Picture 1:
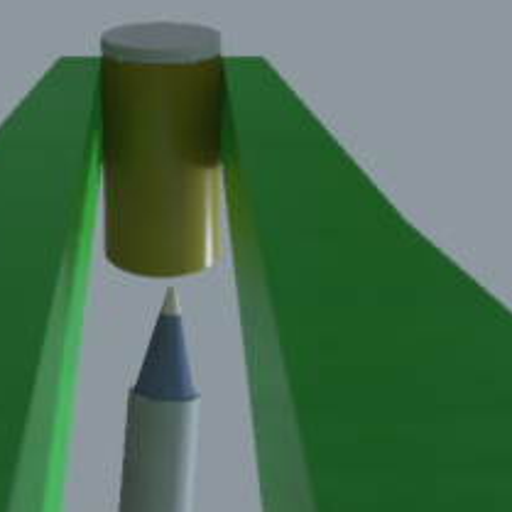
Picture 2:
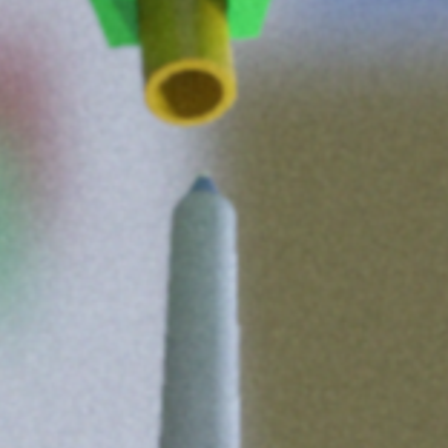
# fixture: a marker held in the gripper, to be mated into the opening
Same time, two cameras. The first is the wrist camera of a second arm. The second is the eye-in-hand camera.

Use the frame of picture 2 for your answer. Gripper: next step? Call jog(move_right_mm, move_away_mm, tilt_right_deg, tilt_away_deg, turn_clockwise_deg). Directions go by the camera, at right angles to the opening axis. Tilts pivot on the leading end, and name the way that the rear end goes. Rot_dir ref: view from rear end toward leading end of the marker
jog(-1.1, -10.8, 4, 19, 0)
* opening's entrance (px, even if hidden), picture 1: (162, 251)
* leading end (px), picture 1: (172, 286)
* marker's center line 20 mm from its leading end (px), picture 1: (163, 401)
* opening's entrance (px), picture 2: (189, 94)
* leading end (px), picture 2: (203, 171)
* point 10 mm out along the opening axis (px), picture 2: (193, 130)
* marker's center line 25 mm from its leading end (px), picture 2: (202, 236)
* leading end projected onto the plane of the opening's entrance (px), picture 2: (198, 129)
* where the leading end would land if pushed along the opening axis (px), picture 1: (172, 225)
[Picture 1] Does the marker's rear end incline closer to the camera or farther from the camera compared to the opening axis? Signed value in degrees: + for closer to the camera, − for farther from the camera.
+19.1
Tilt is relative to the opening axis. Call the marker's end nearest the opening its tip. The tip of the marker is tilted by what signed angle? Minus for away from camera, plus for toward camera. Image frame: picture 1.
-19.1°
